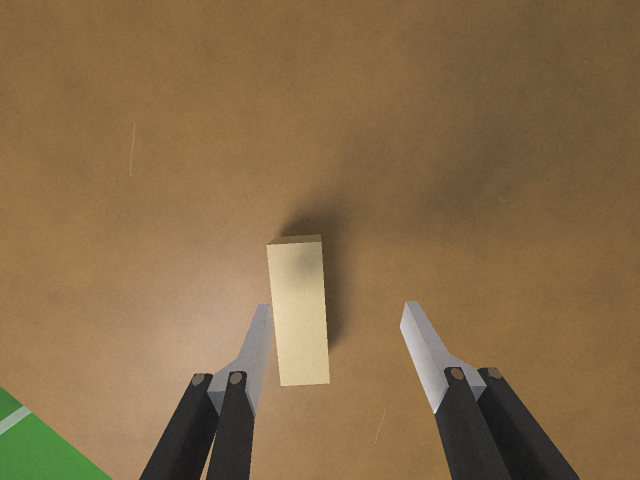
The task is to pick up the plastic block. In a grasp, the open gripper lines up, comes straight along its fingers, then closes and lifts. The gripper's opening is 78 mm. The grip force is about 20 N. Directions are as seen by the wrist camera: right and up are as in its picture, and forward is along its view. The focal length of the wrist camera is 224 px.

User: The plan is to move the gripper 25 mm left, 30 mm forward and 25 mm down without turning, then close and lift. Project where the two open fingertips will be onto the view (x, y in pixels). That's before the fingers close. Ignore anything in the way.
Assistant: (245, 337) and (352, 335)

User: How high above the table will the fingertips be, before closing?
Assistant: 44 mm

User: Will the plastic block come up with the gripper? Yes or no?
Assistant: No

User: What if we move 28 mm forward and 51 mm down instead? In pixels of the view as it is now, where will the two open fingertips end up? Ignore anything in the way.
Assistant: (280, 373) and (388, 371)

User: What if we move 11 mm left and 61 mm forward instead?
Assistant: (274, 293) and (364, 291)
